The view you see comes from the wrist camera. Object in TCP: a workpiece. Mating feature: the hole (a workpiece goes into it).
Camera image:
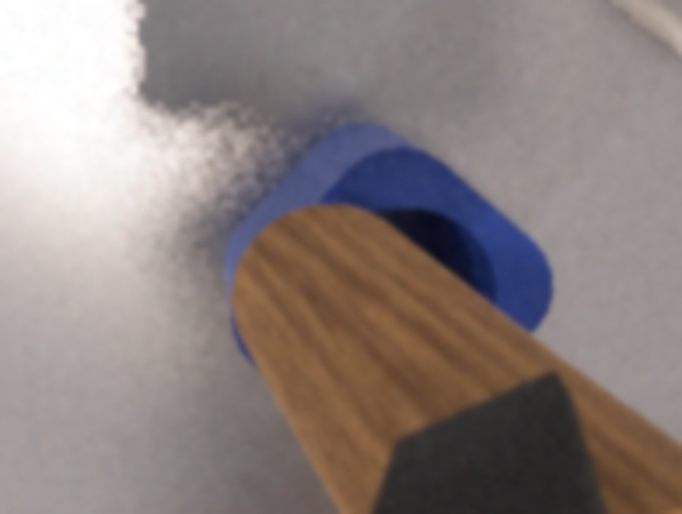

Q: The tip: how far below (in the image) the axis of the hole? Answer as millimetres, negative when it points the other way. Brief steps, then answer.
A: Tip at (326, 295), hole at (405, 297)
Gap along the axis ≈ 18.5 mm
Pushed straight in, it lands at (315, 271)
Its miss has a component of 27.0 px toward the top of the picture
Scale that way ≈ 5.91 px/mm
Offset = 27.0 / 5.91 = 4.6 mm
Answer: -4.6

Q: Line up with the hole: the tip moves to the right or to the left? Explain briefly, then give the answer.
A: Tip at (326, 295), hole at (405, 297)
Gap along the axis ≈ 18.5 mm
Pushed straight in, it lands at (315, 271)
Its miss has a component of 90.0 px to the left
Scale that way ≈ 6.19 px/mm
Offset = 90.0 / 6.19 = 14.5 mm
Answer: right

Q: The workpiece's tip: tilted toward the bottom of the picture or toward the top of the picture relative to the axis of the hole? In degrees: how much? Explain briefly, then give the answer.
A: Tip at (326, 295)
50 mm back along its center line: (423, 407)
If it were straight, that would be at (370, 385)
The difference has a component of 24.2 px toward the bottom of the picture
At about 8.23 px/mm, that's 24.2 / 8.23 = 2.9 mm
Its tail end leans asin(2.9 / 50) = 3° that way, so its tip points toward the top of the picture
Answer: 3 deg up

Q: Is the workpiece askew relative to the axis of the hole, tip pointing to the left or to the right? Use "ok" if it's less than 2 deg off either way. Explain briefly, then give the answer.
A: Tip at (326, 295)
50 mm back along its center line: (423, 407)
If it were straight, that would be at (370, 385)
The difference has a component of 53.8 px to the right
At about 8.9 px/mm, that's 53.8 / 8.9 = 6.0 mm
Its tail end leans asin(6.0 / 50) = 7° that way, so its tip points to the left
Answer: left

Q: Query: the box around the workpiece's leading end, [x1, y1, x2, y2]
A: [231, 204, 419, 383]

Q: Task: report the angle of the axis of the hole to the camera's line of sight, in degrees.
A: 15

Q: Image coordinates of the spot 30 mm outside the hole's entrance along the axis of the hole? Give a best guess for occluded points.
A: (438, 340)
